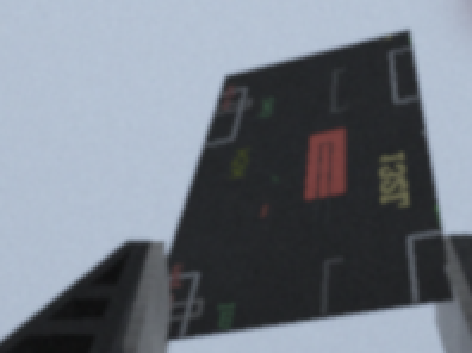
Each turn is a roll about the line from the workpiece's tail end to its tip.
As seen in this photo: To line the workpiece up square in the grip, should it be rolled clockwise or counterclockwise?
clockwise

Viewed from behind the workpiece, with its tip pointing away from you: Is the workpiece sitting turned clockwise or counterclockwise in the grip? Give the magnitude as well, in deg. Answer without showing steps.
counterclockwise, 17.0°

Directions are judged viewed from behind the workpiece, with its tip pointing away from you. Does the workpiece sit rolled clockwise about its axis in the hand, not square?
no

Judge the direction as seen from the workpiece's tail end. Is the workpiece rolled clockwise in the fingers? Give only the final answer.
no
